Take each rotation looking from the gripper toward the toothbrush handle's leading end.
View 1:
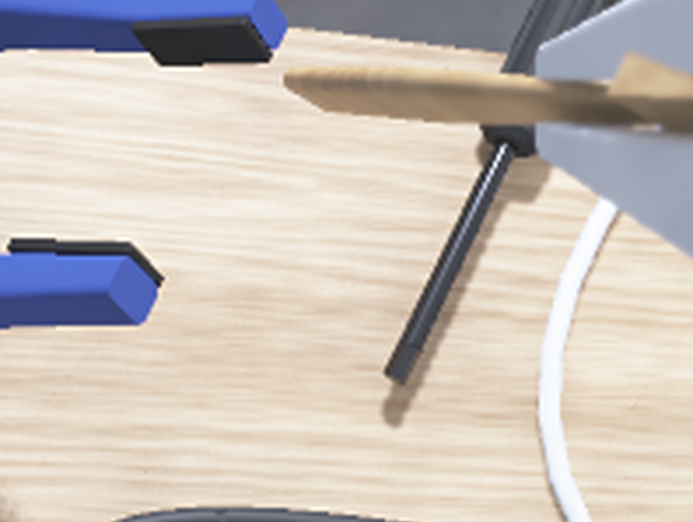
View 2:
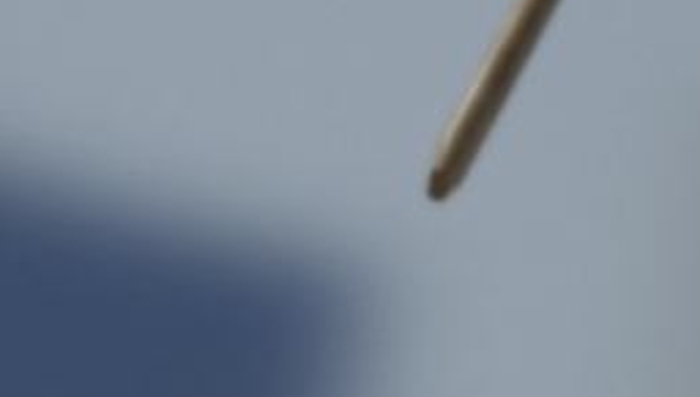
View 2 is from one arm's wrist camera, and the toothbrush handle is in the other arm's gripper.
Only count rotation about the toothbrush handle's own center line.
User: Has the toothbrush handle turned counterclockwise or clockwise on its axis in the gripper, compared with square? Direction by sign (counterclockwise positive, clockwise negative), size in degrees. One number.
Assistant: -30
